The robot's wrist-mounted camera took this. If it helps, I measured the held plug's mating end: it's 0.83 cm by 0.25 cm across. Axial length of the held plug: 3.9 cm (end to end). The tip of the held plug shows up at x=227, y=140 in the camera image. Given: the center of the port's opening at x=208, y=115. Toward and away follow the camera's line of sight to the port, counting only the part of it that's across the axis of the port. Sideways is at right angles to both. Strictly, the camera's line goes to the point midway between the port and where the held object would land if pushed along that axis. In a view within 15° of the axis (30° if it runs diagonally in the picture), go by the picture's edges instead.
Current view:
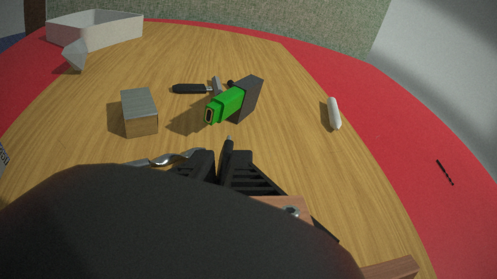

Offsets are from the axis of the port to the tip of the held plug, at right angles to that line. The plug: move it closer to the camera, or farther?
Farther
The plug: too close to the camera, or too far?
Too close
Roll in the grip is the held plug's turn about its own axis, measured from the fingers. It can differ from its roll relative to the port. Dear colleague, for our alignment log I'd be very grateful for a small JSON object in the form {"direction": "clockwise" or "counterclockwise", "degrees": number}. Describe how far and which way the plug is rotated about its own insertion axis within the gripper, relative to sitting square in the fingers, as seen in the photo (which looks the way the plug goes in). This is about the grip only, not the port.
{"direction": "clockwise", "degrees": 20}
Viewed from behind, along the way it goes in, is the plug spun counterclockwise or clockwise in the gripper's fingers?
clockwise
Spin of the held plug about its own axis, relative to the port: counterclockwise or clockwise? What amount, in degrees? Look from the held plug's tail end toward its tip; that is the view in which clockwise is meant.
4 degrees clockwise
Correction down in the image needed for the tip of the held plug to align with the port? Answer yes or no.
no
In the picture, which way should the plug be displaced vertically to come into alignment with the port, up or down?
Up
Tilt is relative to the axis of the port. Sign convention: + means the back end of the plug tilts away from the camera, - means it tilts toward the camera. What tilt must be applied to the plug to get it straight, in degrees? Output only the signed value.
+14
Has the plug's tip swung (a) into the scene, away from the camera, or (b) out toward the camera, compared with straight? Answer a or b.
a
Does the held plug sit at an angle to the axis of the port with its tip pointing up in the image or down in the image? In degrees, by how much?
23 degrees up
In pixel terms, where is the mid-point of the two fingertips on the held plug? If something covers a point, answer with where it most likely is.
x=223, y=169
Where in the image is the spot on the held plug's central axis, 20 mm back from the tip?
x=224, y=166
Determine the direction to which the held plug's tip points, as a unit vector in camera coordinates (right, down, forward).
[0.02, -0.64, 0.77]
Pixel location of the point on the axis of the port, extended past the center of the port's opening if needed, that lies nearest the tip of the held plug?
x=198, y=122
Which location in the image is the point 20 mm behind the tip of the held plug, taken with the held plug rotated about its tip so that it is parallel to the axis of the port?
x=207, y=159
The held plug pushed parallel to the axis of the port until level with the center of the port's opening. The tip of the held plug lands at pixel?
x=237, y=131
